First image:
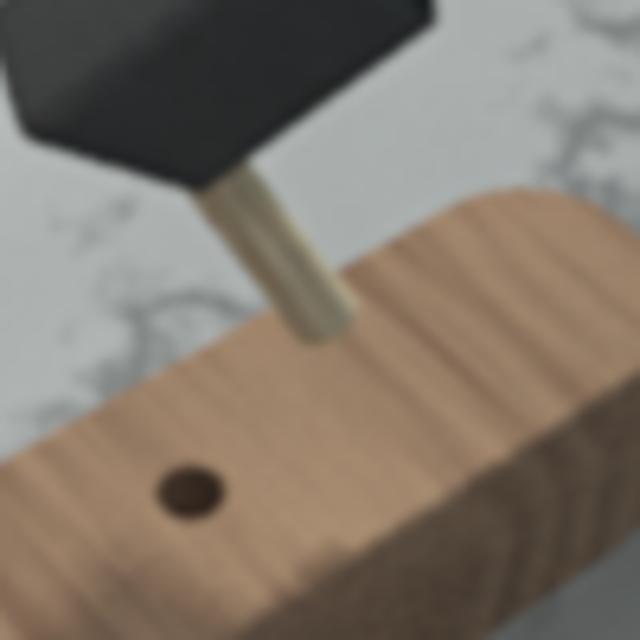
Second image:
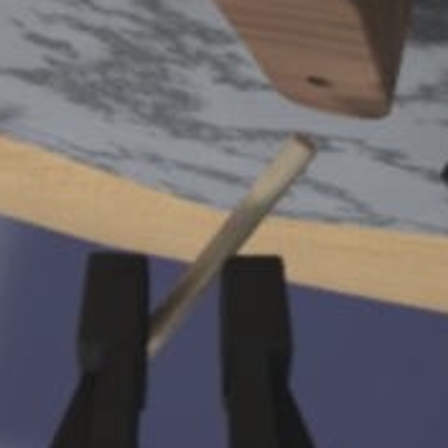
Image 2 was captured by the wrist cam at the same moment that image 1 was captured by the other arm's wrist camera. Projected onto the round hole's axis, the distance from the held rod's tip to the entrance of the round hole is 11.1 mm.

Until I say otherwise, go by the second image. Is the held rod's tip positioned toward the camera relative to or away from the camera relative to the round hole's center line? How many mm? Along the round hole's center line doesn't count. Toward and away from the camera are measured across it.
Toward, 9.0 mm

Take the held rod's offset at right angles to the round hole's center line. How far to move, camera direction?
9.0 mm away from the camera.

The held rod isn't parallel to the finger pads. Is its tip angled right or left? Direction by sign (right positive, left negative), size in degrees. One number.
33.2

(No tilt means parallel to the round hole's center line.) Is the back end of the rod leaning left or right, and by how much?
Left, 23.4°

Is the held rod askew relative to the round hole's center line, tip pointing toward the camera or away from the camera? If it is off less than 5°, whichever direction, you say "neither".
Toward
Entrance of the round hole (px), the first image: (191, 492)
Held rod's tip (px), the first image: (331, 328)
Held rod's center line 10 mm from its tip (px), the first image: (239, 205)
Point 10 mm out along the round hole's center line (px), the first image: (187, 384)
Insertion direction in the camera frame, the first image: [-0.05, 0.71, 0.70]
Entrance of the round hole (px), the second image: (320, 82)
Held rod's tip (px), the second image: (307, 141)
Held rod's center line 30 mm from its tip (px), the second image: (181, 299)
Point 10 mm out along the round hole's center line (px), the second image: (304, 146)
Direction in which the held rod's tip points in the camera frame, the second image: [0.56, -0.73, -0.39]
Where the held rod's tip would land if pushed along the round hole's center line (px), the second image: (326, 64)
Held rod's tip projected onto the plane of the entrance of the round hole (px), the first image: (329, 448)

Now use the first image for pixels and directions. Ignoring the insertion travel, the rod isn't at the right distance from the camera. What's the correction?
Bring it closer to the camera.

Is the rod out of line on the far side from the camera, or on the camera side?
On the far side from the camera, 3.3 mm.
